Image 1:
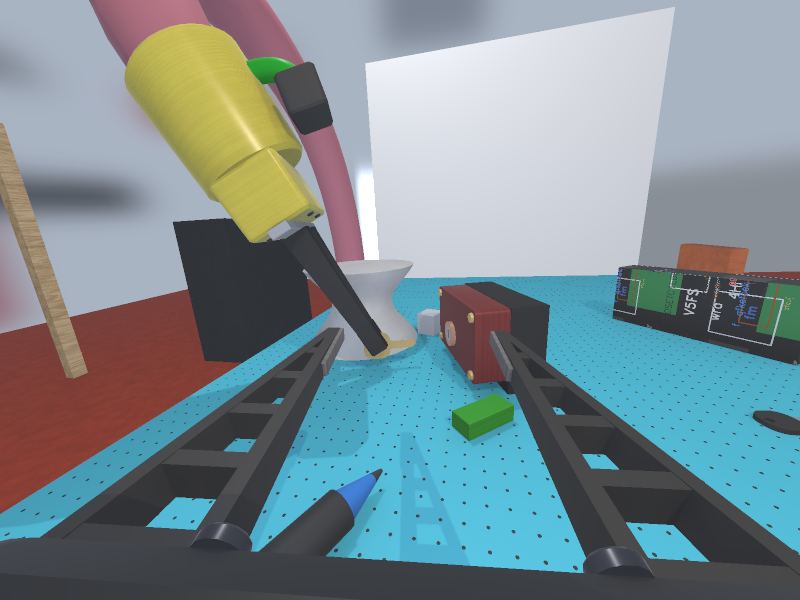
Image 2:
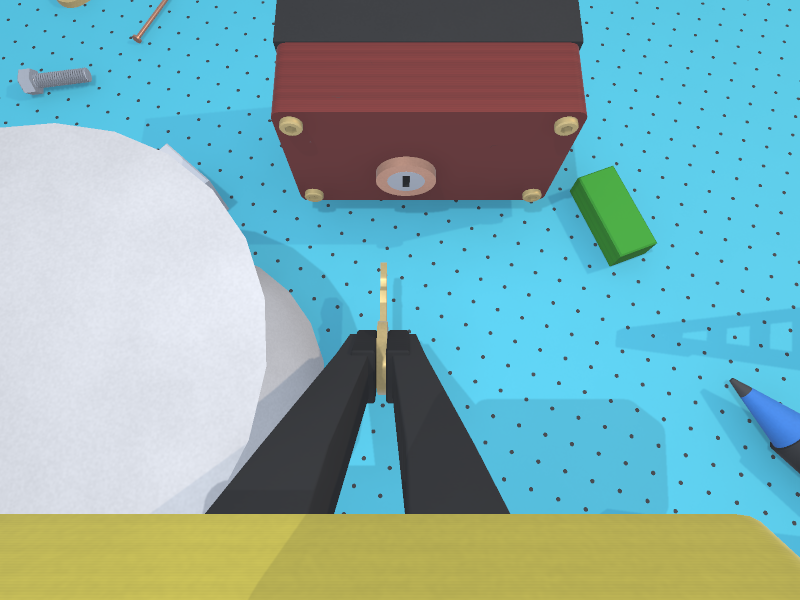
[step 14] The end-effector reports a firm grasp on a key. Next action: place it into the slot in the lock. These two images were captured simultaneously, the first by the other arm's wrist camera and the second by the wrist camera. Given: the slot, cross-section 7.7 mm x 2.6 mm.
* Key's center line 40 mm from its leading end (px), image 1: [369, 346]

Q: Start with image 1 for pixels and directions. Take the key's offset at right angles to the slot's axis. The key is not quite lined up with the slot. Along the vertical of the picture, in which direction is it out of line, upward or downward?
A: Downward
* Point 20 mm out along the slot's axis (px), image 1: [425, 335]
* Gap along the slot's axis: 27.6 mm

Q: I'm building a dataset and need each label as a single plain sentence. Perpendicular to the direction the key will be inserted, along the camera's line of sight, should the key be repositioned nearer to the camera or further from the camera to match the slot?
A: It should be repositioned nearer to the camera.
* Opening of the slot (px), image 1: [448, 333]
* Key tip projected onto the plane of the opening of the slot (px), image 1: [445, 339]
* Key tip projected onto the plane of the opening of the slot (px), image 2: [384, 192]
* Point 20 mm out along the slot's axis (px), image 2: [406, 234]
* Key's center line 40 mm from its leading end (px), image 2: [382, 378]
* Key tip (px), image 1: [415, 342]
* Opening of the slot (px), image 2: [406, 181]
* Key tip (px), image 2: [383, 263]
